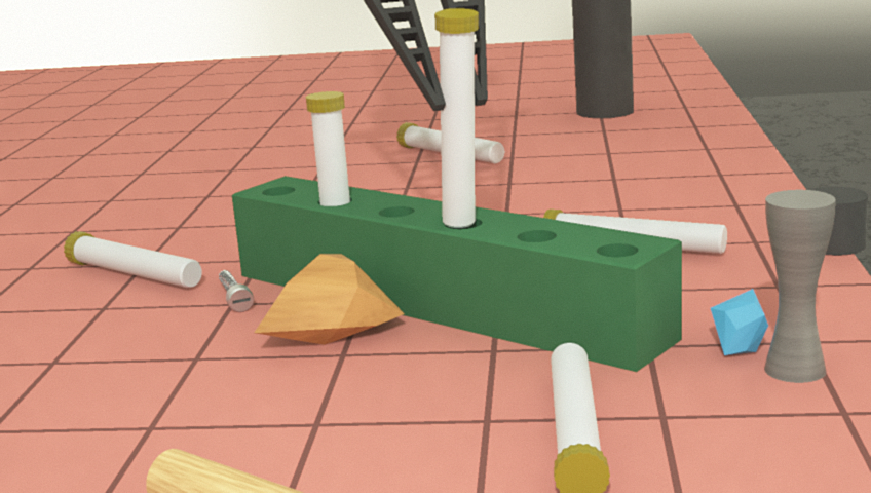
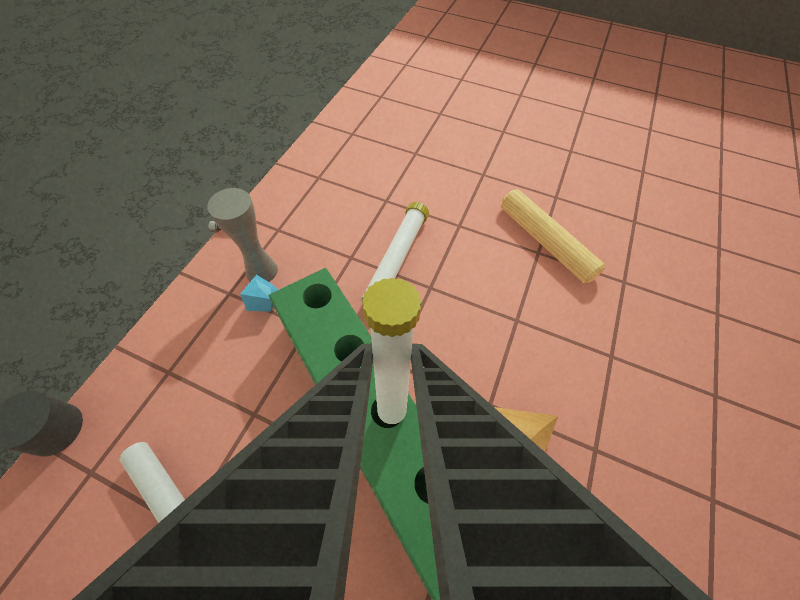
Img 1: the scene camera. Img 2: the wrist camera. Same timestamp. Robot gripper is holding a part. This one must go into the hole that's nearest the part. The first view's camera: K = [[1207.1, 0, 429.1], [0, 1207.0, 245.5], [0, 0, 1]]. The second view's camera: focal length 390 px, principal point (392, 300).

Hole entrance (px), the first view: (463, 223)
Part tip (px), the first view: (458, 222)
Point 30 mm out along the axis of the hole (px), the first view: (458, 151)
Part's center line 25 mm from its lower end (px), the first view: (458, 164)
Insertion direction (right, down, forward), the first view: [0.07, 0.95, 0.32]
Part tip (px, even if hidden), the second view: (392, 410)
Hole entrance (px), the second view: (387, 410)
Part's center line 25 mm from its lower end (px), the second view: (392, 388)
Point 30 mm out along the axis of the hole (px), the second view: (388, 391)
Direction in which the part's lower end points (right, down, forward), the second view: [0.00, 0.59, 0.81]
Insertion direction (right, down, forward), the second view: [-0.02, 0.50, 0.87]
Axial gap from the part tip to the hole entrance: 0.08 cm
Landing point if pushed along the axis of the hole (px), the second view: (391, 411)
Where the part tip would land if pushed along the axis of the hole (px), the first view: (458, 224)
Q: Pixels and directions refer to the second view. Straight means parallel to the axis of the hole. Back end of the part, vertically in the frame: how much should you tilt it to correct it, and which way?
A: 6°, down
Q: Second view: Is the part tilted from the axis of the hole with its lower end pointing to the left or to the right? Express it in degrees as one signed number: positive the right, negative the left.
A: 1
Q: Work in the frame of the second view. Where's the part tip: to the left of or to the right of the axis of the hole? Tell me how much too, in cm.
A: 0.20 cm right
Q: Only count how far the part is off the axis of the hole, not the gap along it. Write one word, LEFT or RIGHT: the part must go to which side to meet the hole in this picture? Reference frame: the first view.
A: RIGHT
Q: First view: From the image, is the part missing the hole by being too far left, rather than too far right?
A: Yes
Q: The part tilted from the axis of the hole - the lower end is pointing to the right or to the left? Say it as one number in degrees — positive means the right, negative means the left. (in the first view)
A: -3
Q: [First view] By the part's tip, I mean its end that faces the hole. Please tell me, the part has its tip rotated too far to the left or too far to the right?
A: Too far to the left.
